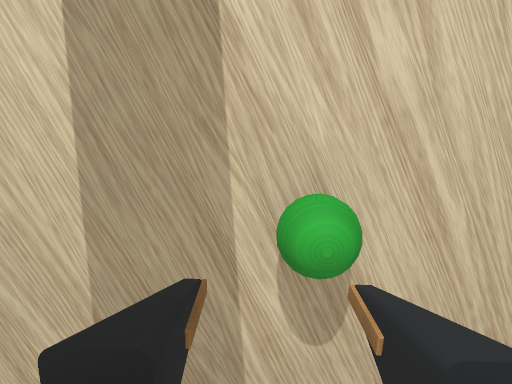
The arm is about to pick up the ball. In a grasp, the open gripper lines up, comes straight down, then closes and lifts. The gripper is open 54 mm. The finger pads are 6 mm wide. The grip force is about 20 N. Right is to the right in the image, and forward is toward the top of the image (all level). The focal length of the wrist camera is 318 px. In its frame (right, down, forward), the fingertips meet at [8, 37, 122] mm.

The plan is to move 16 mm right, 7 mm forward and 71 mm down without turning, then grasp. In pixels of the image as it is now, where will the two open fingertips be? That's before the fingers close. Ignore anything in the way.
[251, 213] and [342, 217]

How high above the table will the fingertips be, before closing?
21 mm

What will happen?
A finger hits the ball on the way in.

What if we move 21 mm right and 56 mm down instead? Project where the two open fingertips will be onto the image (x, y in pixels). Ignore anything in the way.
[260, 234] and [358, 237]

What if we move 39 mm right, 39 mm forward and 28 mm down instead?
[302, 173] and [424, 177]
